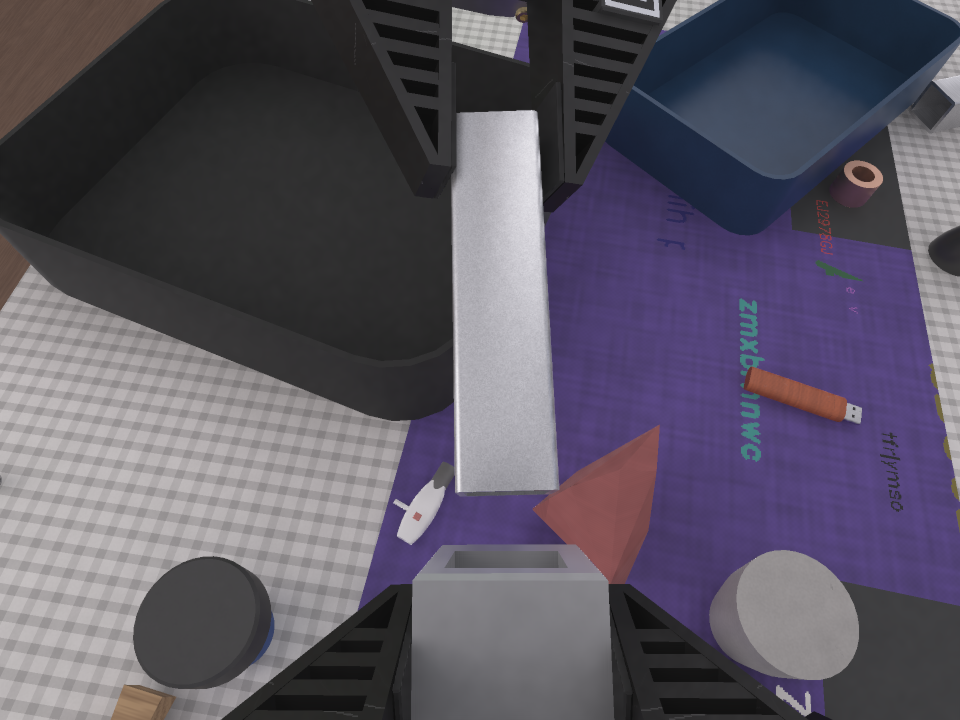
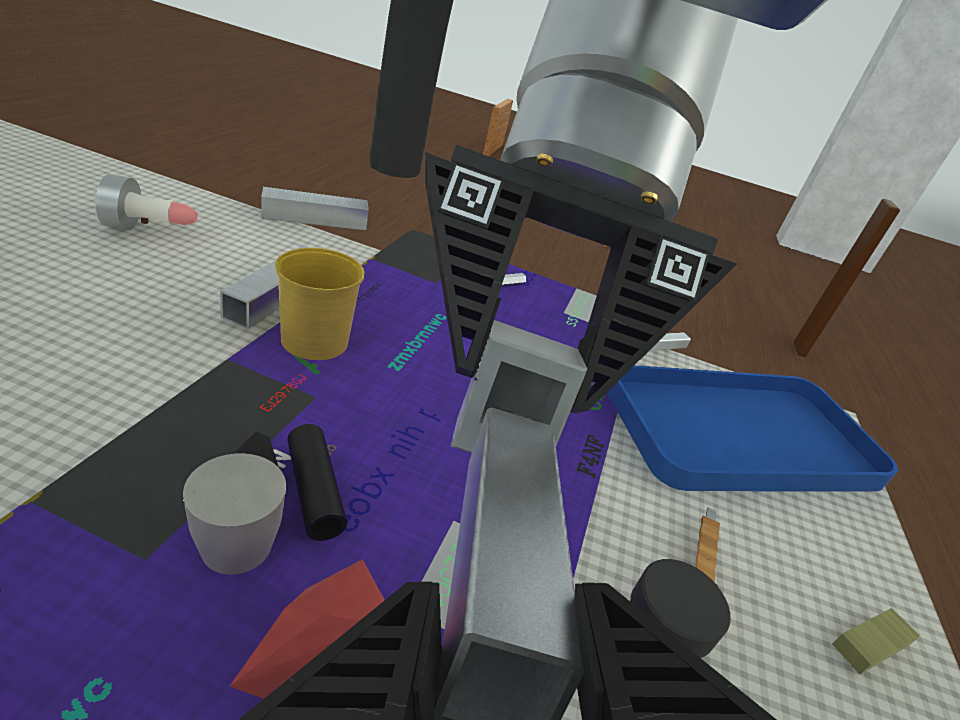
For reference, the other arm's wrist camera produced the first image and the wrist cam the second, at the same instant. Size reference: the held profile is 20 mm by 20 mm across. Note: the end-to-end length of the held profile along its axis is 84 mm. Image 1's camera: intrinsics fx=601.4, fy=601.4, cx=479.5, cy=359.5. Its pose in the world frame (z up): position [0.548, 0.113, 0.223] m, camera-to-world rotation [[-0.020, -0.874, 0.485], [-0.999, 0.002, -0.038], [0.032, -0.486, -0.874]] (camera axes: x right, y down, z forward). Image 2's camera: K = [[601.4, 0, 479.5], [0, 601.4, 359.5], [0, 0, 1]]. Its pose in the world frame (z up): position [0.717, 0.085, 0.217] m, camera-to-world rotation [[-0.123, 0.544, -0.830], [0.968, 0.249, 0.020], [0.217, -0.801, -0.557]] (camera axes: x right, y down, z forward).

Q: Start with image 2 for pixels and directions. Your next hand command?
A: Swing the held profile's rear end 5° nearer to the camera, pivoting on its tip. Move the held profile 3.9 mm to the right and 9.2 mm nearer to the camera. Then guide it straight in.

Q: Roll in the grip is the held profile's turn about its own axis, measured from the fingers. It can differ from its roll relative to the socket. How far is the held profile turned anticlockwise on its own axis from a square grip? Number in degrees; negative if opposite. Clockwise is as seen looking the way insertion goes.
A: -19
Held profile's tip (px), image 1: (506, 493)
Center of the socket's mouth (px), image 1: (506, 558)
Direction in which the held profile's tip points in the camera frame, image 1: [0.02, 0.96, -0.26]
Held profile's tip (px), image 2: (510, 446)
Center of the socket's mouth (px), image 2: (522, 403)
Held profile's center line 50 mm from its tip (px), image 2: (508, 557)
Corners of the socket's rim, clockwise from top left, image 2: (501, 361), (566, 383), (542, 444), (478, 422)
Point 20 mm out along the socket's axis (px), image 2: (523, 426)
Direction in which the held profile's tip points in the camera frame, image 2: [0.06, -0.34, 0.94]
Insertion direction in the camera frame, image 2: [0.05, -0.25, 0.97]
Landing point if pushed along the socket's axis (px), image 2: (510, 431)
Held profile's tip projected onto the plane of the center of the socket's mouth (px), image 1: (507, 551)
